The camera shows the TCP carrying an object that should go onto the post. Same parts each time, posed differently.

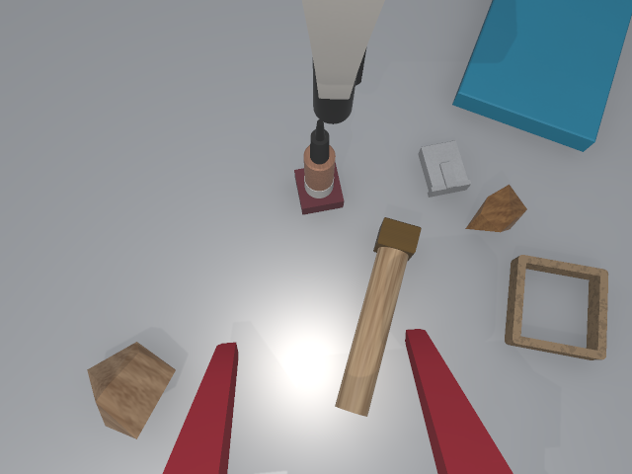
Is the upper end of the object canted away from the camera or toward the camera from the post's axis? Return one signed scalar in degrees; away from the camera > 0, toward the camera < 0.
-2
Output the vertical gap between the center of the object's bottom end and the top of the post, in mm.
9.6 mm

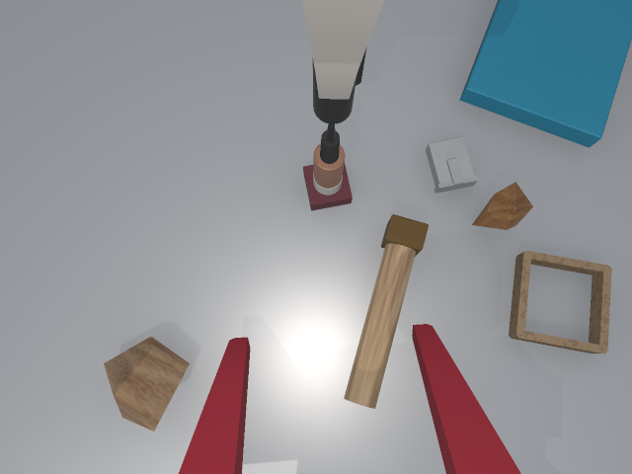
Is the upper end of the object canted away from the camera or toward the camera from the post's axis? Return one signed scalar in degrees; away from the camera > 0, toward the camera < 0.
0
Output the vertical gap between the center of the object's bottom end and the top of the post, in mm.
11.8 mm
